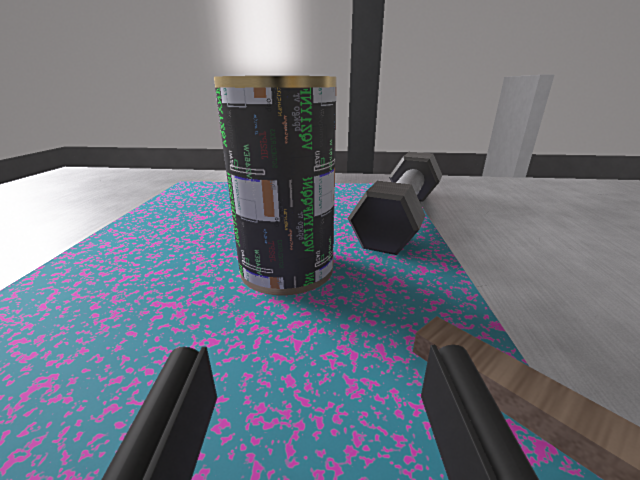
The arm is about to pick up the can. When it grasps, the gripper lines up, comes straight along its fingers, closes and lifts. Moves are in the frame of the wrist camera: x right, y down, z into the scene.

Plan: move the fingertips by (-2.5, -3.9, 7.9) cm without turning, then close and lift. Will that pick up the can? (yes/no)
no

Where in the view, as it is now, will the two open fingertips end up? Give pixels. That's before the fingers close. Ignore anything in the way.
(215, 248) and (336, 247)

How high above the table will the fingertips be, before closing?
3.2 cm

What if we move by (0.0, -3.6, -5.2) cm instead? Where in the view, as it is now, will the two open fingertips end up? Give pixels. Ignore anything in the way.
(108, 291) and (526, 288)

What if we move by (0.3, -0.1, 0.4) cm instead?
(224, 363) and (429, 362)

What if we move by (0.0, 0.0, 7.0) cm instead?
(255, 319) and (383, 318)
